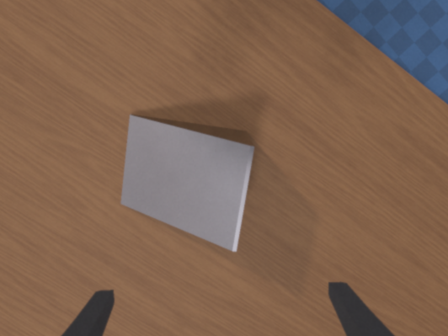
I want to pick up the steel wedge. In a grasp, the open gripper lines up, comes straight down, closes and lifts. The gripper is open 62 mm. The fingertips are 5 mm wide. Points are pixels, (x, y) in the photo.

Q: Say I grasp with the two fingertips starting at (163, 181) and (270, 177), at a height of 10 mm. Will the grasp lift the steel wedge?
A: No.
